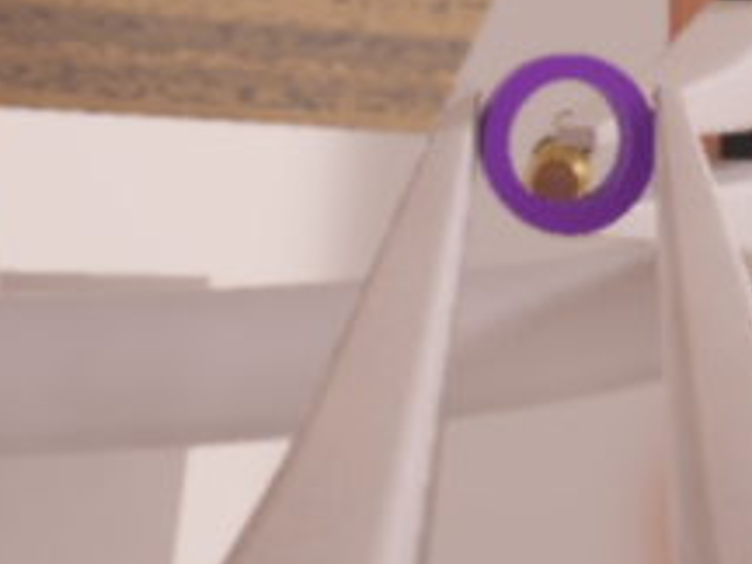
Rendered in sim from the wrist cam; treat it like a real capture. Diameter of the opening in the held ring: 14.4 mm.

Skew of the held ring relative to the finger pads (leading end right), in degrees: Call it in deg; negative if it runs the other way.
-11.7
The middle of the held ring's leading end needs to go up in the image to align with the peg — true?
no
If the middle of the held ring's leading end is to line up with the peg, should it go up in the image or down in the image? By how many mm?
down, 5.8 mm
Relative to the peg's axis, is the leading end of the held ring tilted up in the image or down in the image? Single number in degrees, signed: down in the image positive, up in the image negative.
-0.3
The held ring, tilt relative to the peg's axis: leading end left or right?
left
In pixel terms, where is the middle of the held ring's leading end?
(560, 139)
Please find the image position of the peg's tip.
(555, 184)
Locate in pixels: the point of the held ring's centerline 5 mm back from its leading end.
(567, 141)
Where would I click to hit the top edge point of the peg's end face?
(555, 159)
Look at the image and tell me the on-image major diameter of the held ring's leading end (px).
173 px
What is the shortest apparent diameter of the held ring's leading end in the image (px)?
164 px
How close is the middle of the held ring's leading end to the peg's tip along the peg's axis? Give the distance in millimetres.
Can't tell exactly from nearly end-on: roughly 0 to 13 mm. A look from the side would settle it.
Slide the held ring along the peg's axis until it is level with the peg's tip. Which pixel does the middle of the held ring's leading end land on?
(561, 136)
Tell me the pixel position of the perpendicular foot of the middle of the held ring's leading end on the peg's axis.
(554, 188)
